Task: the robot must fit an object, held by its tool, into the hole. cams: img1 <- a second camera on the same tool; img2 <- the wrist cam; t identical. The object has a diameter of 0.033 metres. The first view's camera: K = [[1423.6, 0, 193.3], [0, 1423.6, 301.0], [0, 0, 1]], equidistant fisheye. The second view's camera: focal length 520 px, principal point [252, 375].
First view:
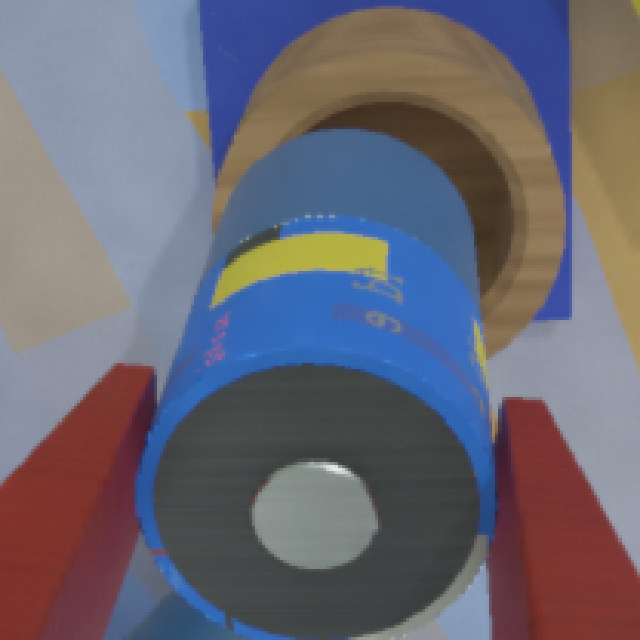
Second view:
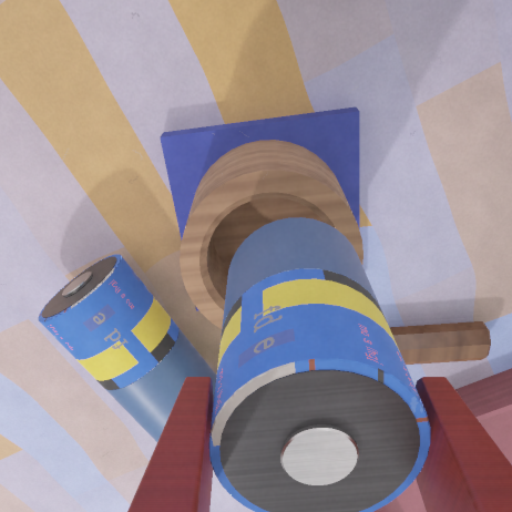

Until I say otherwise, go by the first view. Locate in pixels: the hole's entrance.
[389, 227]
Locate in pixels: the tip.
[345, 250]
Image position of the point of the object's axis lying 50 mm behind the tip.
[322, 449]
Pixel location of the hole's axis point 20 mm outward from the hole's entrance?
[386, 281]
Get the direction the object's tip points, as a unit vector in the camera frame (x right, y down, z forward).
[0.14, -0.42, 0.90]
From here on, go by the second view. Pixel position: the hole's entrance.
[271, 265]
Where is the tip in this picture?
[294, 283]
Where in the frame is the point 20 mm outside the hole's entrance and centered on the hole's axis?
[273, 301]
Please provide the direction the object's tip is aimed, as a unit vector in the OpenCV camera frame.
[0.01, -0.56, 0.83]
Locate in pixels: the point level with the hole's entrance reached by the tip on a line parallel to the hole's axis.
[291, 265]
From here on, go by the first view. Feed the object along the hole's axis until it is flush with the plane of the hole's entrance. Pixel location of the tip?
[349, 223]
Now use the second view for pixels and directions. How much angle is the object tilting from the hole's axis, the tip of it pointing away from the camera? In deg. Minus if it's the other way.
2
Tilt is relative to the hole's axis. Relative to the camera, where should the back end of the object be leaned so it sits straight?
Away from the camera
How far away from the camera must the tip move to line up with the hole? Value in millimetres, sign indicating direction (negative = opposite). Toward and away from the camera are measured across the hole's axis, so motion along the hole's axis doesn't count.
-1
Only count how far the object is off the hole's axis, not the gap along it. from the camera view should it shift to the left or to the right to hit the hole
to the left
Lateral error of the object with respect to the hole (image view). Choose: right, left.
Right
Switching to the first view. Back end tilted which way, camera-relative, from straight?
Away from the camera.
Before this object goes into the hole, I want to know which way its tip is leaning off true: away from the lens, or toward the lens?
Toward the lens
